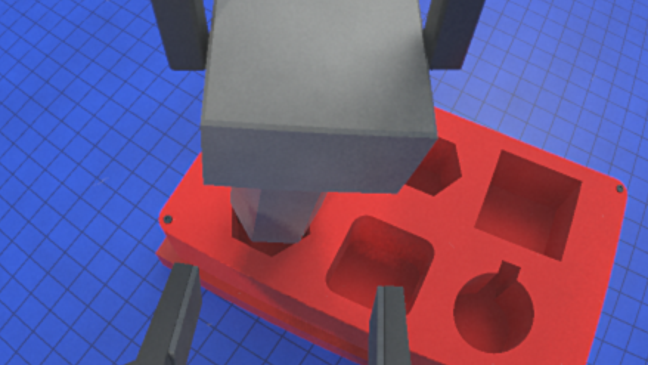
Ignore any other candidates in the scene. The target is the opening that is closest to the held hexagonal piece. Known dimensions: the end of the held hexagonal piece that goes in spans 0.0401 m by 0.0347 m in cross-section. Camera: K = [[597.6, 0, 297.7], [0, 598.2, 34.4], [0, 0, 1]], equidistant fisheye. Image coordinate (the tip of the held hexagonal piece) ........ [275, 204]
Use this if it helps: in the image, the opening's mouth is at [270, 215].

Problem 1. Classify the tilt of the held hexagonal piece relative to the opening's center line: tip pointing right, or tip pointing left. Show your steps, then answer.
Tip at [275, 204]
50 mm back along its center line: [288, 158]
If it were straight, that would be at [271, 151]
The difference has a component of 15.7 px right
At about 2.74 px/mm, that's 15.7 / 2.74 = 5.7 mm
Its upper end leans asin(5.7 / 50) = 7° that way, so its tip points left
Answer: left
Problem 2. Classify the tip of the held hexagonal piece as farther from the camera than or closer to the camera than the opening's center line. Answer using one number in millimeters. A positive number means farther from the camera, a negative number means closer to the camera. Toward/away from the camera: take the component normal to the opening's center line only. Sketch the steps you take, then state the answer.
Tip at [275, 204], opening at [270, 215]
Gap along the axis ≈ 8.1 mm
Pushed straight in, it lands at [276, 211]
Its miss has a component of 2.9 px farther from the camera
Scale that way ≈ 2.04 px/mm
Offset = 2.9 / 2.04 = 1.4 mm
Answer: 1.4
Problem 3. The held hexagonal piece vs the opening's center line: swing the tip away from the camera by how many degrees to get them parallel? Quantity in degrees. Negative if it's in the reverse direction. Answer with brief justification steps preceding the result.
If it were straight, the held hexagonal piece would be seen about 23° from end-on
It's seen about 20° from end-on
Its upper end leans 23 - 20 = 3° closer to the camera, so its tip points farther from the camera
Answer: -3
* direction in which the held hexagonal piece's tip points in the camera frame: [-0.12, 0.59, 0.80]
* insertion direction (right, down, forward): [0.00, 0.63, 0.78]
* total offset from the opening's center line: 3.2 mm
